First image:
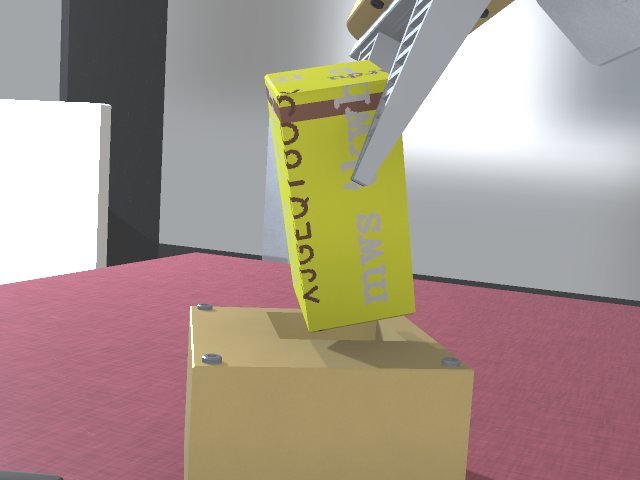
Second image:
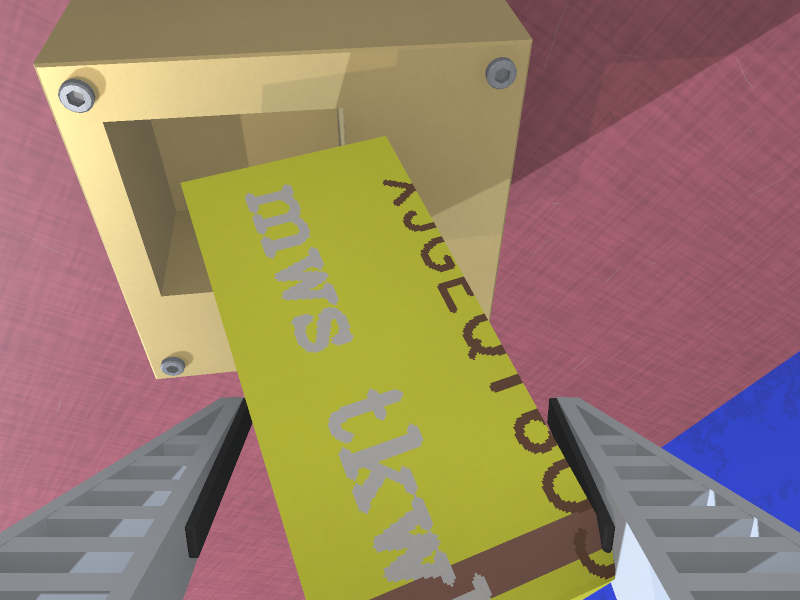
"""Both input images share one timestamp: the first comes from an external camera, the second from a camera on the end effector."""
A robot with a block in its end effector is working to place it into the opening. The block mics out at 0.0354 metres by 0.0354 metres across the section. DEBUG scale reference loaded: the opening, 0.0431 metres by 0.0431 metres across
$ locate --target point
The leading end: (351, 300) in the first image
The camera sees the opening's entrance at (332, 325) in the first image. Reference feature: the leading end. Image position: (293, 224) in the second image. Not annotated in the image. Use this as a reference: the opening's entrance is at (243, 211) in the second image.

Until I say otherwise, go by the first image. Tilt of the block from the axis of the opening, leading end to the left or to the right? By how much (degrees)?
Right, 9 degrees
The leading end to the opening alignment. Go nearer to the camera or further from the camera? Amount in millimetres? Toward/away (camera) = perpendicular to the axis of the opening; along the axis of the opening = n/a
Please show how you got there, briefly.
The first image: leading end at (351, 300), opening at (332, 325)
The second image: leading end at (293, 224), opening at (243, 211)
Let g be the gap along the axis, d the offset away from the first image's camera, and s the offset to the right in the first image
s ≈ 6.1 mm
In the first image it looks 8.9 mm out along the axis: 0.98 g + 0.21 d = 8.9
In the second image it looks 9.3 mm across the axis (right is positive): -1.0 d + 0.01 s = 9.3
Solving: g = 11.1 mm, d = -9.2 mm
Final answer: Further, 9.2 mm
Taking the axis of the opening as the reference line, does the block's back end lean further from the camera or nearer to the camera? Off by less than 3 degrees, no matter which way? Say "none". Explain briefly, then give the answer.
If it were straight, the block would be seen about 80° from end-on
It's seen about 63° from end-on
Its back end leans 80 - 63 = 17° nearer to the camera, so its leading end points further from the camera
Final answer: Nearer
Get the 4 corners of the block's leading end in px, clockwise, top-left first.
(296, 289), (386, 272), (412, 313), (311, 332)
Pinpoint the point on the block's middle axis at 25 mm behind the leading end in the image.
(344, 234)
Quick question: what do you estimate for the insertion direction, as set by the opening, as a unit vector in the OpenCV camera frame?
[-0.06, 0.99, 0.11]
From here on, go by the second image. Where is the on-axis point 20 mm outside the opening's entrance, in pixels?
(240, 275)
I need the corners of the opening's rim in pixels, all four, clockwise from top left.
(102, 122), (343, 108), (352, 279), (161, 296)
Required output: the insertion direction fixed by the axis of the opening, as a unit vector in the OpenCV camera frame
[-0.14, -0.69, 0.71]
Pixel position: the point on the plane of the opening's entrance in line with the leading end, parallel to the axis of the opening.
(292, 190)
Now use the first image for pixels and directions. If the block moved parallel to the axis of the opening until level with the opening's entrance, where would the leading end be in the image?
(349, 332)
